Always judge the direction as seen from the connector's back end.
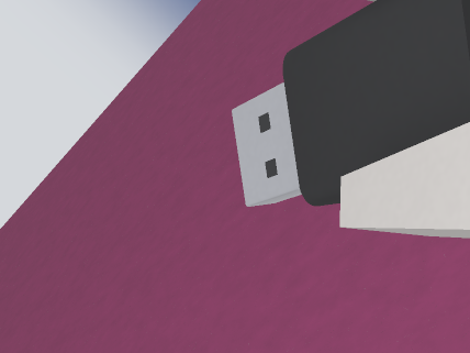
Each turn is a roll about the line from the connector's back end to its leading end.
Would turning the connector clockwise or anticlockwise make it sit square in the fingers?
Clockwise
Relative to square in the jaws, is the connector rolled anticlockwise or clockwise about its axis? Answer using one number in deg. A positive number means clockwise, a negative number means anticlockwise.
-11.6
